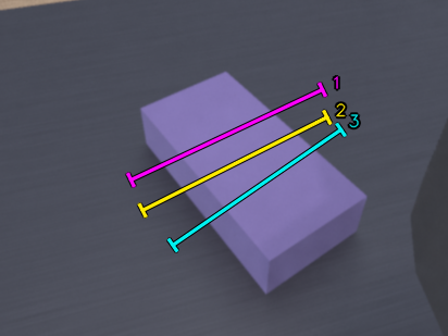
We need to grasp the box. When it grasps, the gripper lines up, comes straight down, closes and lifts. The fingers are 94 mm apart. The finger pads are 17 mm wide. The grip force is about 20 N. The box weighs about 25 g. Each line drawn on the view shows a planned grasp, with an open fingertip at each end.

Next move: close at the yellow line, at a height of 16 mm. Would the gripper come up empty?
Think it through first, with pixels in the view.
Open fingertips: (142, 210) and (327, 117)
Way in: clear.
The fingers overlap it by 7 mm from their tips.
Width at the pads: 46 mm
Once gripped, the pads press on it head-on.
Weight: about 25 g
Center of mass: (243, 166), 0 mm horizontally from the middle of where it's gripped
The pads can hold that.
Answer: No.
